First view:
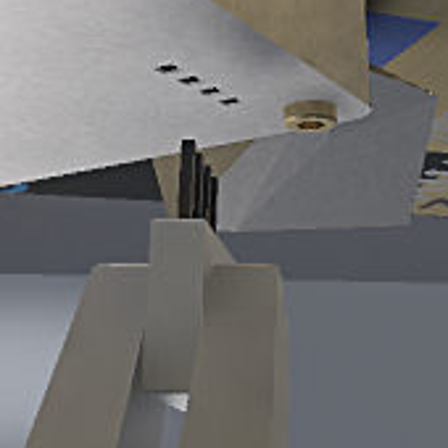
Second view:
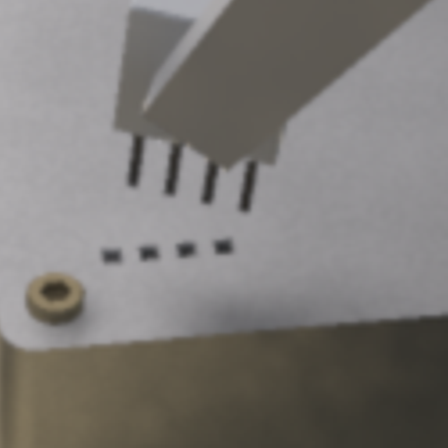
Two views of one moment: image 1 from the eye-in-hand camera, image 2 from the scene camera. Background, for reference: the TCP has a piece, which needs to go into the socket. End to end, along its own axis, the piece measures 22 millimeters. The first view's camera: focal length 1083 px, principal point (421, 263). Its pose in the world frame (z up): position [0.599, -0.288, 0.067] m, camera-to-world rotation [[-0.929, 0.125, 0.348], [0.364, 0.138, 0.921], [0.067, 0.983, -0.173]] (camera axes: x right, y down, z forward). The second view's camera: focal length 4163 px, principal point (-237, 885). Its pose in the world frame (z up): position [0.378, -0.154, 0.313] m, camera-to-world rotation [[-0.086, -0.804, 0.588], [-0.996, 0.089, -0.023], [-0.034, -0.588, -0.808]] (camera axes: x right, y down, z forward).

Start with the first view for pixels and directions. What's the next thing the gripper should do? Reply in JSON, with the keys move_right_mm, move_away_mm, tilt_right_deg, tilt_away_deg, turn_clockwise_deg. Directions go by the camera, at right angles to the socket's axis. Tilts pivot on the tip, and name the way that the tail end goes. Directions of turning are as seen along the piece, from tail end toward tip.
{"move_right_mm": 0.2, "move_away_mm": 1.6, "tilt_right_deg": 4, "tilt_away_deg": 2, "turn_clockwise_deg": -21}
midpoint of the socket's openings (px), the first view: (201, 86)
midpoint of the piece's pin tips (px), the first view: (201, 160)
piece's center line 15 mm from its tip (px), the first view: (193, 325)
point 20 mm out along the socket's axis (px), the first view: (208, 300)
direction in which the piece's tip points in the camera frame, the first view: [0.00, -0.97, 0.23]
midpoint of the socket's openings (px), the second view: (168, 251)
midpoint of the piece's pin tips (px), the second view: (188, 196)
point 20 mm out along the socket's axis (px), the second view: (178, 92)
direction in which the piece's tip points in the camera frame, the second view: [-0.04, 0.63, 0.78]
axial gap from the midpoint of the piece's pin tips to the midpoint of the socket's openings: 7.6 mm
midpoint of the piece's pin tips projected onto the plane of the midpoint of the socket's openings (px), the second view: (184, 254)
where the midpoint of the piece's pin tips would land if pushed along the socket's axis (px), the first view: (198, 80)
